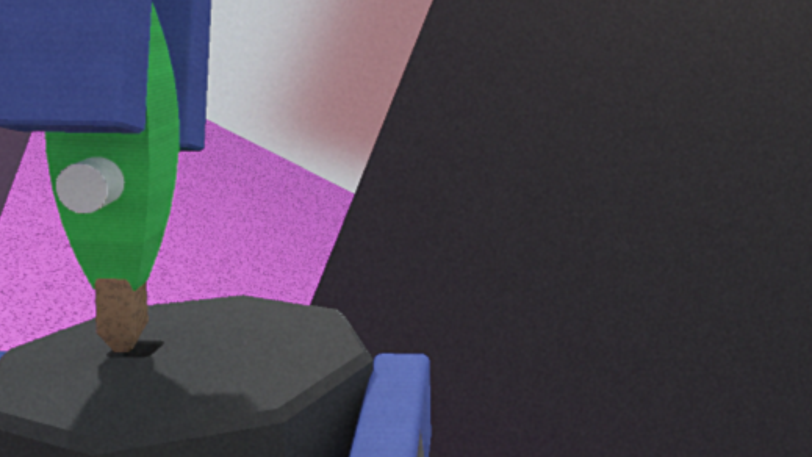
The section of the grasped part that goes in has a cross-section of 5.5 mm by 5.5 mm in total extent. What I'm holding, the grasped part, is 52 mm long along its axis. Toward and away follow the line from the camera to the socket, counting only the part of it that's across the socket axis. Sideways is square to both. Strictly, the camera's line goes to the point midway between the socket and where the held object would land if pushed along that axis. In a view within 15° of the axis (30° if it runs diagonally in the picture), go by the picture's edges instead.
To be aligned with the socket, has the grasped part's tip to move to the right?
yes
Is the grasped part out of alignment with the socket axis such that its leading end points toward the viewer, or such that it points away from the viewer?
away
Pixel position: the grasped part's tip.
x=123, y=348
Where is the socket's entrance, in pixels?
x=135, y=348
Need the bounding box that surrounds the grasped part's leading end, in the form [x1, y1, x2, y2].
[112, 344, 135, 352]
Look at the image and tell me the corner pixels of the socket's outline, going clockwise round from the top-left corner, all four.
x=105, y=356, x=125, y=341, x=164, y=341, x=147, y=357
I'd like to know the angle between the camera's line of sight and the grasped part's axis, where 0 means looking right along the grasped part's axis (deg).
66°
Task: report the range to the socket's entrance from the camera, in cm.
12.2 cm
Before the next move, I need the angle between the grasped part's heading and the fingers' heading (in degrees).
17°
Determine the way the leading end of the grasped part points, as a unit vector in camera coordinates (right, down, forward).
[-0.05, 0.98, 0.18]
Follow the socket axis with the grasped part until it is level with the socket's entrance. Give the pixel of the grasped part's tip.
x=123, y=350
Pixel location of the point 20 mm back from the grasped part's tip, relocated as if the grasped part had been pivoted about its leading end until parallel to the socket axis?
x=115, y=207
